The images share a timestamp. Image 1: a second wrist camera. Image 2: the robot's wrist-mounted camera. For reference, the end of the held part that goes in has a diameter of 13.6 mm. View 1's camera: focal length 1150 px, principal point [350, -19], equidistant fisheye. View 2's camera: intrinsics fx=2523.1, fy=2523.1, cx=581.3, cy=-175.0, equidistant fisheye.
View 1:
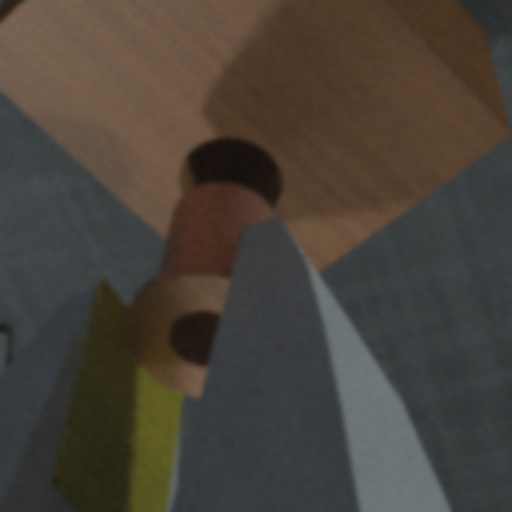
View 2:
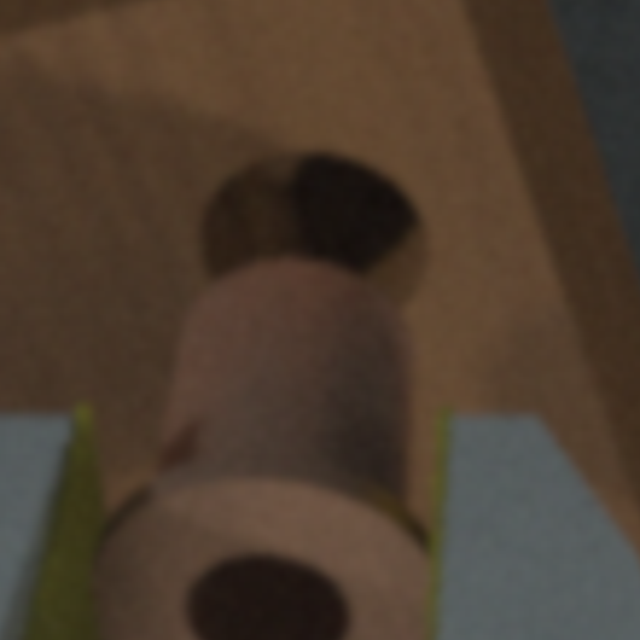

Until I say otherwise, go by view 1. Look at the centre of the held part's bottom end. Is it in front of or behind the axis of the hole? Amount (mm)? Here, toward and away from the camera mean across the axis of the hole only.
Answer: 0 mm
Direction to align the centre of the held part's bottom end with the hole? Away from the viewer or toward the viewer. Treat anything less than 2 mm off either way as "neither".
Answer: neither
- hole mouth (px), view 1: [230, 182]
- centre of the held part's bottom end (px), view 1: [223, 227]
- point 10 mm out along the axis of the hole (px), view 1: [223, 224]
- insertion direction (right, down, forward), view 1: [0.00, -0.39, 0.92]
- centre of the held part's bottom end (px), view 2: [298, 355]
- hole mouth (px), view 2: [314, 246]
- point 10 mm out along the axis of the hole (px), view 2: [301, 346]
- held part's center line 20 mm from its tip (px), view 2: [270, 590]
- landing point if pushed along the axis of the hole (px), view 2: [312, 248]
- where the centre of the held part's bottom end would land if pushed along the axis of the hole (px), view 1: [230, 181]
